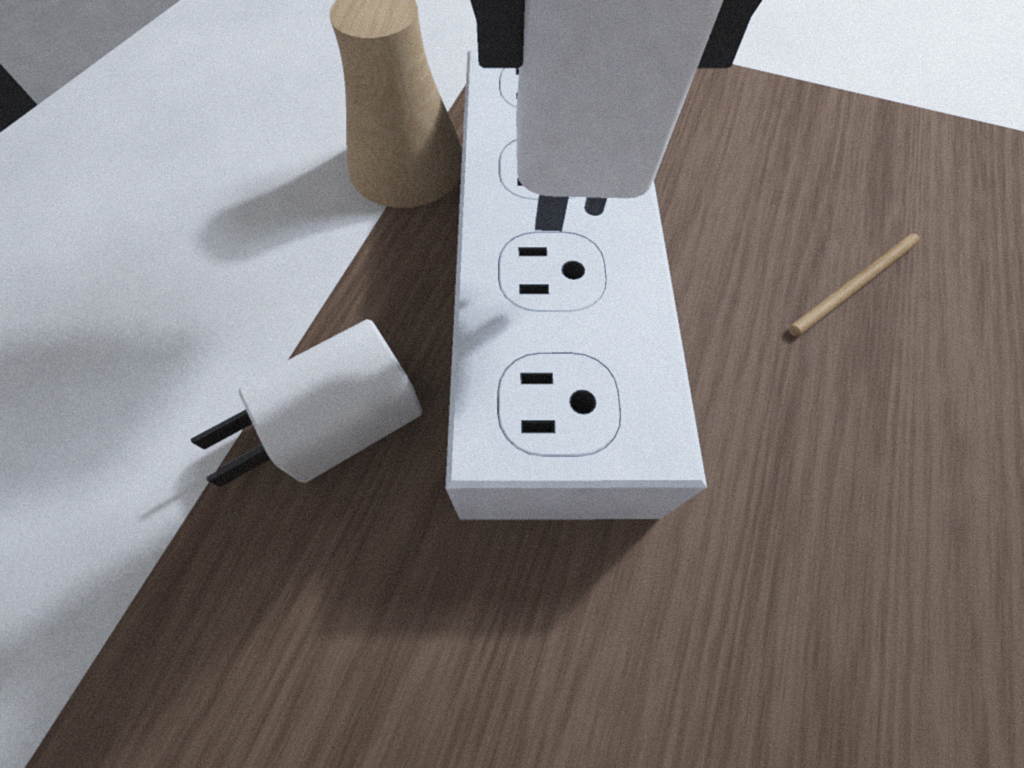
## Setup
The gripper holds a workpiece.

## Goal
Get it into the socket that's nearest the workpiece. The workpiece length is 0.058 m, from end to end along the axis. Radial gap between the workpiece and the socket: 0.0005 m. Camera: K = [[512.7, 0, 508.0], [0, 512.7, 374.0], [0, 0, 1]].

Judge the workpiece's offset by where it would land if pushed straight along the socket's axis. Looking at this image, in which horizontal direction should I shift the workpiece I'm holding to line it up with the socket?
To the left.
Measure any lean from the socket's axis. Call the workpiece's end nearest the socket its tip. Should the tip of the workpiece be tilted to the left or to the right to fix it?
The tip should be tilted to the right.
